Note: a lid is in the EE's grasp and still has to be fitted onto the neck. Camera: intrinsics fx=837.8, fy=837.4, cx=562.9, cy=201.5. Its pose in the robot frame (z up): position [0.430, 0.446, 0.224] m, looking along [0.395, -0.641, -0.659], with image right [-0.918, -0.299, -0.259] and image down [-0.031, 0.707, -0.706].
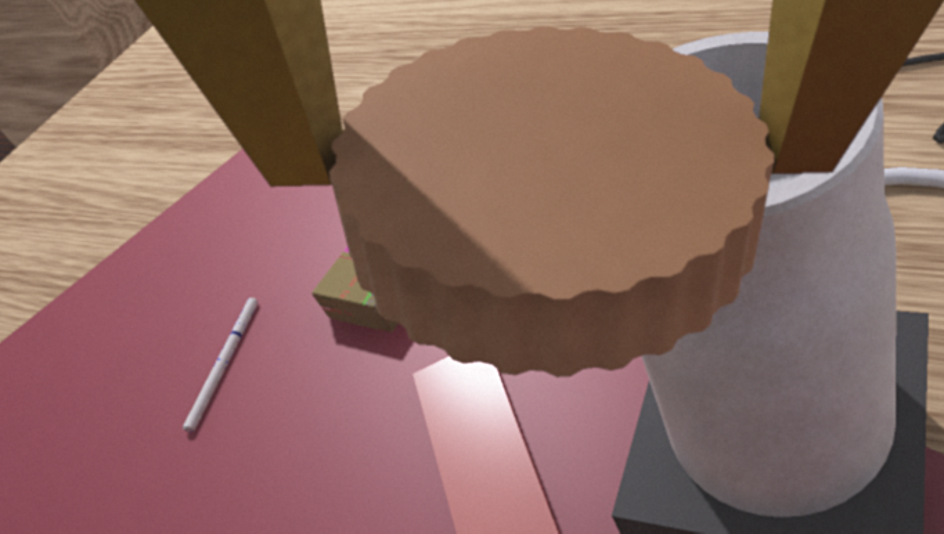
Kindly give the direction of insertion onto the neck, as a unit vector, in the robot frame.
[0.00, 0.00, -1.00]

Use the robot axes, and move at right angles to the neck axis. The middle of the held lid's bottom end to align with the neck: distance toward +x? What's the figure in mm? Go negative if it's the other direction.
-15.8

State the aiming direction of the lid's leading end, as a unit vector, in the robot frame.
[0.23, 0.10, -0.97]

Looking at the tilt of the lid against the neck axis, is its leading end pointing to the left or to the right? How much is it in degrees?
left, 14°

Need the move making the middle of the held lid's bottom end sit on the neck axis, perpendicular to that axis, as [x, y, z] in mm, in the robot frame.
[-15.8, -35.9, 0.0]

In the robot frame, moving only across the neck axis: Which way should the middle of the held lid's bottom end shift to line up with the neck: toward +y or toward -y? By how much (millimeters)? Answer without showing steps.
-y, 35.9 mm

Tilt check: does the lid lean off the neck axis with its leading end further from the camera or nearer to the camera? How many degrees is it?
0°

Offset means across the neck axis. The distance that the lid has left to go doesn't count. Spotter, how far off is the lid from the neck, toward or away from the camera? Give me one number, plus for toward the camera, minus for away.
+26.8 mm

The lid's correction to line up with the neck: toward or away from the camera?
Away
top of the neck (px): [726, 113]
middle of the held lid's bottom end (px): [553, 212]
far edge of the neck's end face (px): [697, 40]
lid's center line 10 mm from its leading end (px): [552, 155]
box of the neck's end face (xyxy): [590, 32, 876, 213]
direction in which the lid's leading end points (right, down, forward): [0.01, 0.75, 0.66]
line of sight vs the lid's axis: 48°
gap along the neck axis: 12.4 mm
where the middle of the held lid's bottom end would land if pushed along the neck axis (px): [576, 271]
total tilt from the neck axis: 14°
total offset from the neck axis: 39.3 mm
